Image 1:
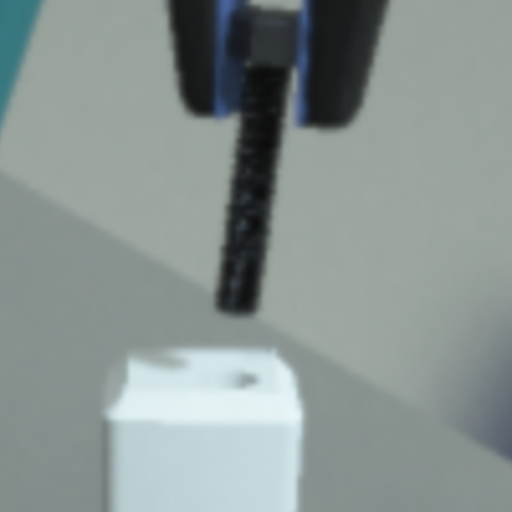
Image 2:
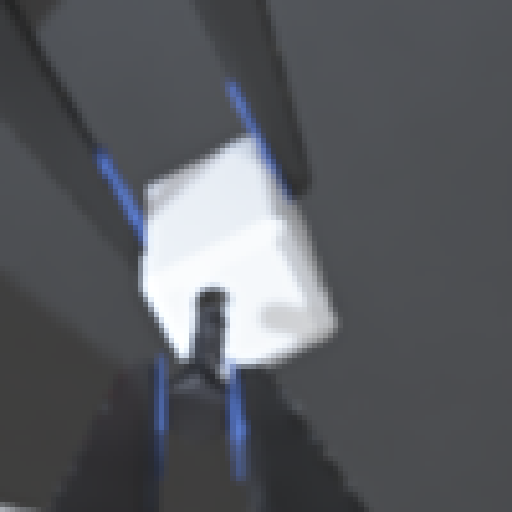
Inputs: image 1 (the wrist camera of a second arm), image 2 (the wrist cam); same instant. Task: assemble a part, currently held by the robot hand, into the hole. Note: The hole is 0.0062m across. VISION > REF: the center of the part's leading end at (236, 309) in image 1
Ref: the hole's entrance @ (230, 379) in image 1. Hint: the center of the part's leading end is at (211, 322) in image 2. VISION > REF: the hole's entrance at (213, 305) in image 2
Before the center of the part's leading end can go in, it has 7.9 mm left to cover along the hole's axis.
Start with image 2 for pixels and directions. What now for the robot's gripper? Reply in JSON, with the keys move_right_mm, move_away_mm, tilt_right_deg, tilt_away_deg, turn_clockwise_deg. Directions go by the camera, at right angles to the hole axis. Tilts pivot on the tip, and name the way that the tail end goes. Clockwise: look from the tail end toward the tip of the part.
{"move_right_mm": 0.5, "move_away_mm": 0.6, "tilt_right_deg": 5, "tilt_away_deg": 1, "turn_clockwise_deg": 0}

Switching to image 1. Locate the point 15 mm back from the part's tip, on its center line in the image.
(255, 165)

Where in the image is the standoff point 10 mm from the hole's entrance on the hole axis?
(234, 288)

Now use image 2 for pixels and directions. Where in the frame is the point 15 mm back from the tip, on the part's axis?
(204, 366)

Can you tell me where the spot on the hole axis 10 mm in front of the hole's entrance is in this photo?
(216, 332)

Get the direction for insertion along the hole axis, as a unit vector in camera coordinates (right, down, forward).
[0.00, -0.42, 0.91]

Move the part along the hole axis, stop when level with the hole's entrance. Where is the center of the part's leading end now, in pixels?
(209, 301)

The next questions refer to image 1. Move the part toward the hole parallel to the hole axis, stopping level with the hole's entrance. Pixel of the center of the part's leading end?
(233, 381)
